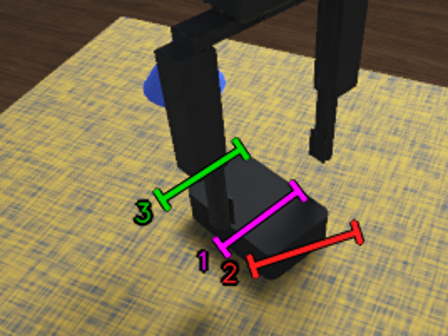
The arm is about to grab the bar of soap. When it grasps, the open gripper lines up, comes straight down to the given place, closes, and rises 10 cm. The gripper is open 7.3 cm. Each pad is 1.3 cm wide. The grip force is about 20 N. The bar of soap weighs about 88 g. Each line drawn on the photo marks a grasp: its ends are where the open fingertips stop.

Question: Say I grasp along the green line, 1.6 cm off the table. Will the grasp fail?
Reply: Yes
